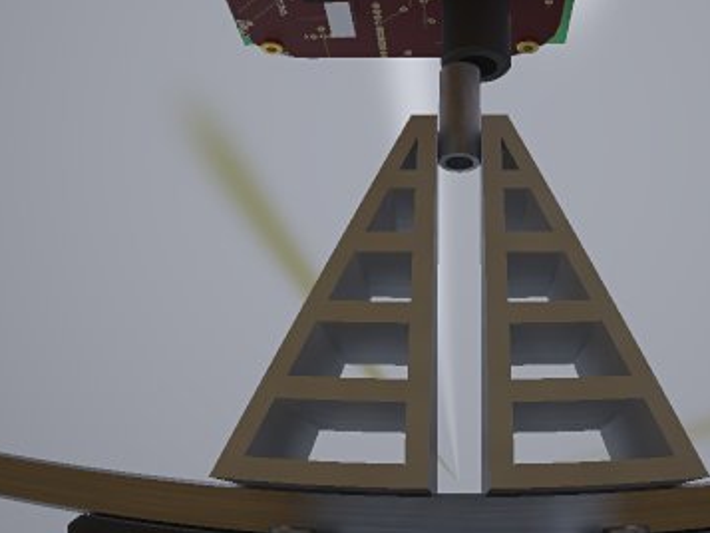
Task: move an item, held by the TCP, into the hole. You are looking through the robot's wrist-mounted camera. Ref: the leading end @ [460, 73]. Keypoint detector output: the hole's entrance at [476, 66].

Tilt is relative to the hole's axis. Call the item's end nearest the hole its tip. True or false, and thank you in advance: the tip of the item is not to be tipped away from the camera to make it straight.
True
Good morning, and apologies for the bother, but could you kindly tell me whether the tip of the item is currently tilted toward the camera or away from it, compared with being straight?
Away
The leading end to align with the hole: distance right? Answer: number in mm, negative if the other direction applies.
2.4
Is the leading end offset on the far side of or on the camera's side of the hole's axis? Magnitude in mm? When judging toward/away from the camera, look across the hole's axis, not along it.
camera's side, 0.7 mm
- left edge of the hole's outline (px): [454, 66]
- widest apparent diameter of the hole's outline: 43 px
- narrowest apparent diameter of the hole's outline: 22 px
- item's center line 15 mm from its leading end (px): [459, 161]
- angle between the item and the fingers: 1°
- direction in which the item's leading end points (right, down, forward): [0.01, -0.87, 0.49]
